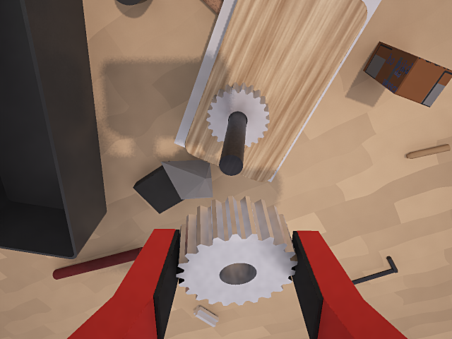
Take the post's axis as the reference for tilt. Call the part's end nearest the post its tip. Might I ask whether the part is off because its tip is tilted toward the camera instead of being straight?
Yes
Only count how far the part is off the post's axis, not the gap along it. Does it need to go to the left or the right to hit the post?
left
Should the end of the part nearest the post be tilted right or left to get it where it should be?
right
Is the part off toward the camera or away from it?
away
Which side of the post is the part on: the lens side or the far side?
the far side
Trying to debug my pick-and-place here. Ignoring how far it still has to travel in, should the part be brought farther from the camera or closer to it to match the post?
Closer
